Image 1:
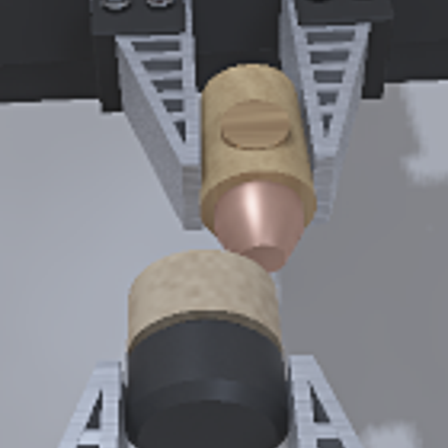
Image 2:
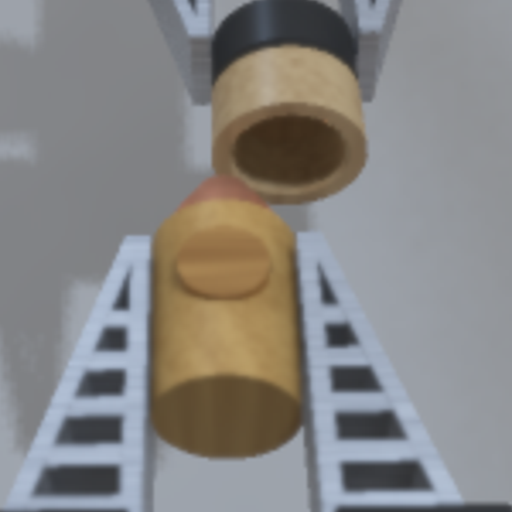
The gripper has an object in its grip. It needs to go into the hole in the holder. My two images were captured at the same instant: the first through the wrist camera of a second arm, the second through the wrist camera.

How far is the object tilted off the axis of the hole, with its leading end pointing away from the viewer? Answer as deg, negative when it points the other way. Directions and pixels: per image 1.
+6

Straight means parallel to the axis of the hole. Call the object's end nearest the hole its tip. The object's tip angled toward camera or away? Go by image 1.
away
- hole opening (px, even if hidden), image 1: [202, 300]
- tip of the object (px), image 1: [262, 260]
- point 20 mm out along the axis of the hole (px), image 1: [199, 205]
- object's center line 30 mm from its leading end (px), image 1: [250, 120]
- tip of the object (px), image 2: [223, 194]
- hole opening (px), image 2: [289, 156]
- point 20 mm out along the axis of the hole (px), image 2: [297, 275]
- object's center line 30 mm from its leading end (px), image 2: [225, 382]
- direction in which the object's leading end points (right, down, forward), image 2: [0.03, -0.65, 0.76]
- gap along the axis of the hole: 7 mm
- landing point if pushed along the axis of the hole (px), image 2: [222, 155]
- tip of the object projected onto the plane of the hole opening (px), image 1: [265, 295]
